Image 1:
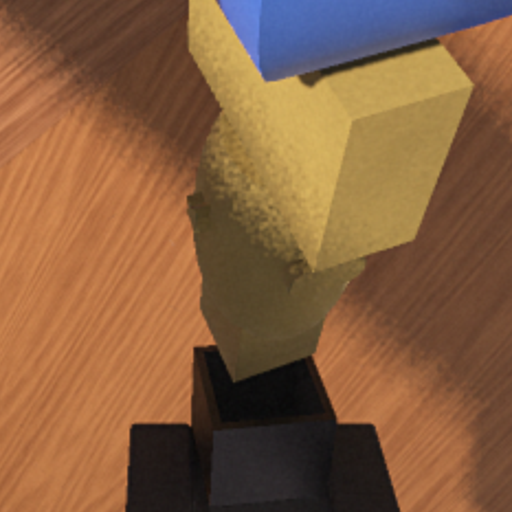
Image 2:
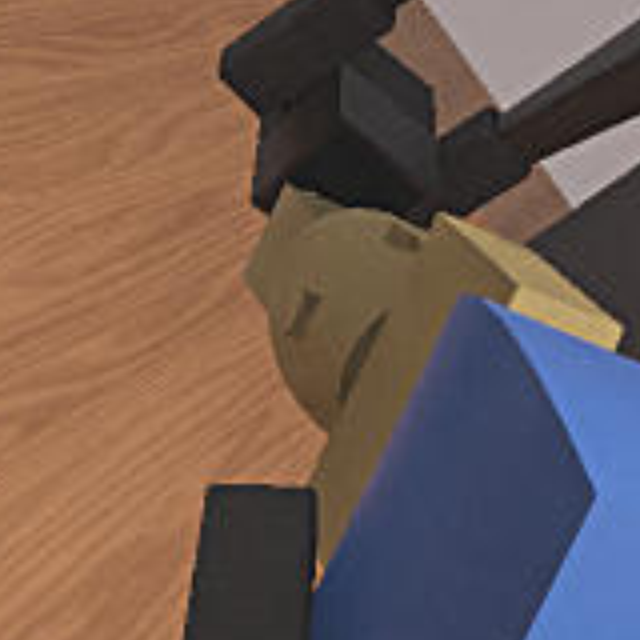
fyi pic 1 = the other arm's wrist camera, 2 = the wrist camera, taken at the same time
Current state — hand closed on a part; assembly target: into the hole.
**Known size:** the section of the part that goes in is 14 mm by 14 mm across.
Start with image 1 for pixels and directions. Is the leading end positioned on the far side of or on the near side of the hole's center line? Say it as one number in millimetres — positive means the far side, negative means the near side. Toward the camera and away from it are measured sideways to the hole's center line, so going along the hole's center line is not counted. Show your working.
Image 1: leading end at [256, 332], hole at [262, 381]
Image 2: leading end at [307, 245], hole at [345, 199]
Let g be the gap along the axis, d the offset away from image 1's camera, and s the offset to the right in image 1
s ≈ -1.6 mm
In image 1 it looks 7.5 mm out along the axis: 0.74 g + 0.67 d = 7.5
In image 2 it looks -5.0 mm across the axis (right is positive): -0.83 d - 0.56 s = -5.0
Solving: g = 3.7 mm, d = 7.1 mm
So: 7.1

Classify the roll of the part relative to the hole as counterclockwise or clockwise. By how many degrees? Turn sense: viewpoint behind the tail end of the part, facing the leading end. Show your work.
Across its leading end, its midline runs from [217, 345] to [293, 320]
Matched to the hole, that would run from [215, 337] to [296, 328]
So it's rolled about 13° counterclockwise
So: counterclockwise, 13°

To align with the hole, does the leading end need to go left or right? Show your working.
Leading end at [256, 332], hole at [262, 381]
Gap along the axis ≈ 3.7 mm
Pushed straight in, it lands at [254, 350]
Its miss has a component of 10.0 px left
Scale that way ≈ 6.32 px/mm
Offset = 10.0 / 6.32 = 1.6 mm
So: right

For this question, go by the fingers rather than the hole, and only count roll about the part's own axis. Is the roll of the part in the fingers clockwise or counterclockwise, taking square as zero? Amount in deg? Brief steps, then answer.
Across its leading end, its midline runs from [217, 345] to [293, 320]
Square in the fingers, that would run from [228, 359] to [282, 307]
So it's rolled about 25° clockwise
So: clockwise, 25°

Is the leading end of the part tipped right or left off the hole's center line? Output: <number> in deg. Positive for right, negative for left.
-3

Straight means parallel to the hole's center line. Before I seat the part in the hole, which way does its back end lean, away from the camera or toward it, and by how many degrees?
Toward the camera, by 21 degrees.

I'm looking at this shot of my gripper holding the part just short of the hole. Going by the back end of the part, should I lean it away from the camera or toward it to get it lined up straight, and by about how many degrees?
Away from the camera, 21°
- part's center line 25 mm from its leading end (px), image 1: [271, 245]
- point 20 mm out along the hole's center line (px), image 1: [270, 277]
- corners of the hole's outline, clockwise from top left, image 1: [203, 351], [298, 343], [325, 413], [221, 423]
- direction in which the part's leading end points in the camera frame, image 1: [-0.02, 0.62, 0.79]
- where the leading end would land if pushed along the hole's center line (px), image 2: [308, 230]

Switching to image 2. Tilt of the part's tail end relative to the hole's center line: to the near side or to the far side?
near side

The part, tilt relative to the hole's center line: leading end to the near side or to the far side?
far side
